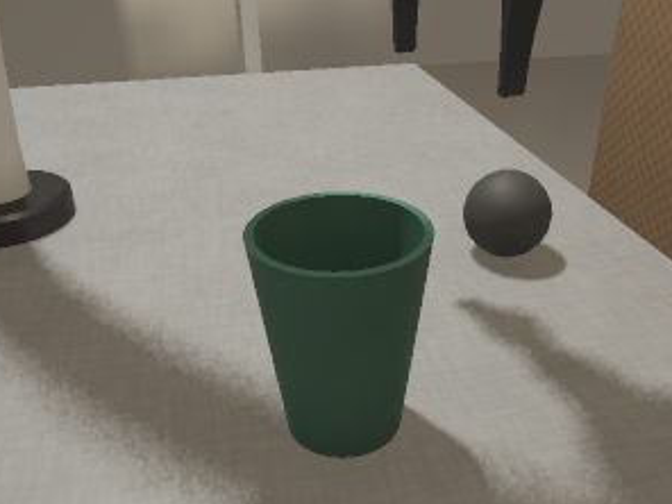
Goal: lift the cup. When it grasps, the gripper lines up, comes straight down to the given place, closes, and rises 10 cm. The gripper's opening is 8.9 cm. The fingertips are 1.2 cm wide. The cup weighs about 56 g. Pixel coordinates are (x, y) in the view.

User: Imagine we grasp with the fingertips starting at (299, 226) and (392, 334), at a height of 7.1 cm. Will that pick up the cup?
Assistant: Yes
